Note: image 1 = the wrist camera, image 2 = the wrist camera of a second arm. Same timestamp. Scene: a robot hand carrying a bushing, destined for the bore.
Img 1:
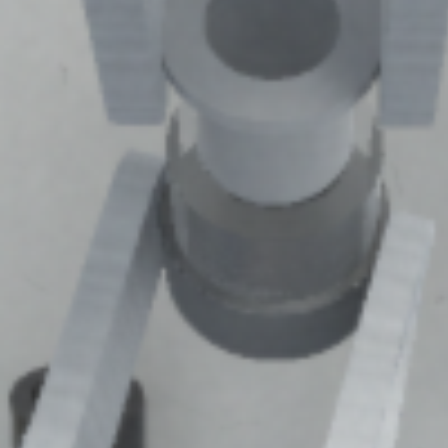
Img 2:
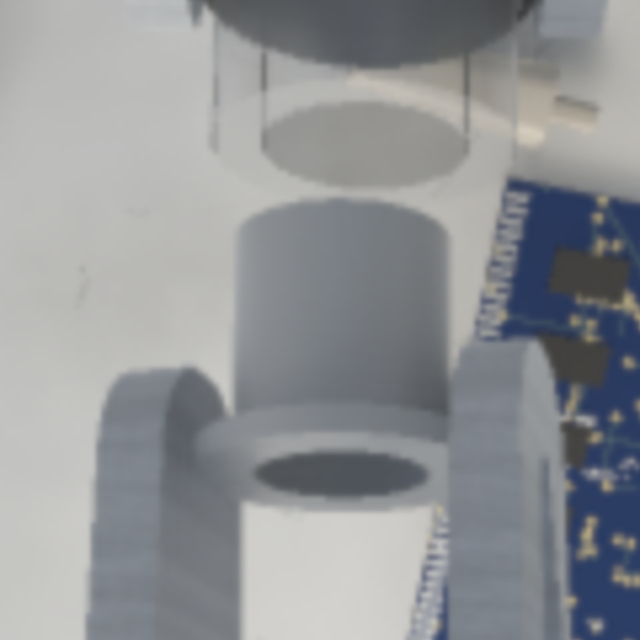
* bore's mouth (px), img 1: (275, 145)
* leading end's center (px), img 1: (274, 136)
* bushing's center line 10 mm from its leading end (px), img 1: (273, 73)
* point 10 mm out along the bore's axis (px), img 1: (275, 86)
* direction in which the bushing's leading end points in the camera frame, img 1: [-0.01, 0.32, 0.95]
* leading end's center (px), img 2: (342, 241)
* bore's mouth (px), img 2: (364, 147)
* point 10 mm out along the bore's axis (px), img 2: (362, 275)
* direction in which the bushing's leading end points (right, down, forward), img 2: [0.00, -0.98, 0.19]
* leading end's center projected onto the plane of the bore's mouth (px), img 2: (345, 116)
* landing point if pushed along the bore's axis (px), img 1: (274, 190)
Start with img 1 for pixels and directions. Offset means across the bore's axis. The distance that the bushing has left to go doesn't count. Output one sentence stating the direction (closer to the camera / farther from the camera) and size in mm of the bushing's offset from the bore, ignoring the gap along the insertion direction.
The bushing is 6 mm closer to the camera.
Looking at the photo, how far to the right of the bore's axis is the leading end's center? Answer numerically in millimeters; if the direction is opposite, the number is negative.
0
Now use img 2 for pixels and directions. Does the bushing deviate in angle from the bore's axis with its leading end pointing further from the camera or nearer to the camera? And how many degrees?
0.2 degrees further
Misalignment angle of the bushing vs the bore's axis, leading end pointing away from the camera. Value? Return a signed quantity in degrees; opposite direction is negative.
+0.2
